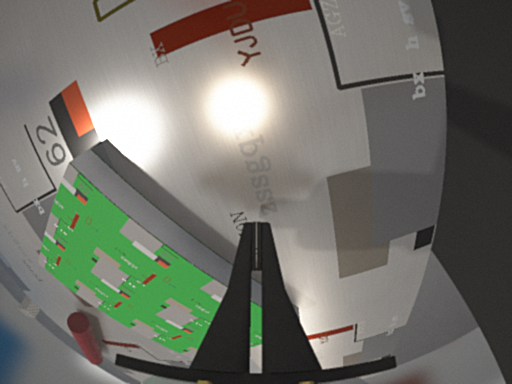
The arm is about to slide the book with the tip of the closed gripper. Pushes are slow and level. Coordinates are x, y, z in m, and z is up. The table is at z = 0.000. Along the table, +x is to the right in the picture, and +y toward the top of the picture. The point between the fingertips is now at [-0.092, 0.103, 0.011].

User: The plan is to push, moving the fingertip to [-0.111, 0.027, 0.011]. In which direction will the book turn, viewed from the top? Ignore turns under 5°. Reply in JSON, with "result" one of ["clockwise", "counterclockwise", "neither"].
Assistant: {"result": "clockwise"}
